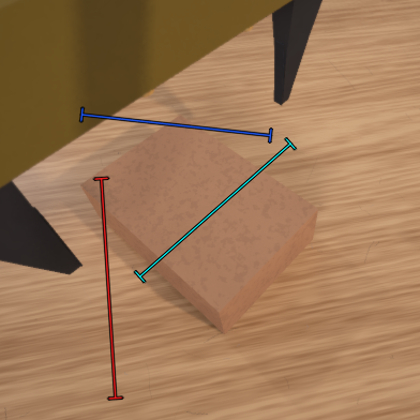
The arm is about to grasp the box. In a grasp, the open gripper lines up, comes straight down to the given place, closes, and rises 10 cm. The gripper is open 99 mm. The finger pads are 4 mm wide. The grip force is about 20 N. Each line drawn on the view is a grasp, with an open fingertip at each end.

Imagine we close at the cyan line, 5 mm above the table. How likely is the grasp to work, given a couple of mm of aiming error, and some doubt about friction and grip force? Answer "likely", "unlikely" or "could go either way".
likely
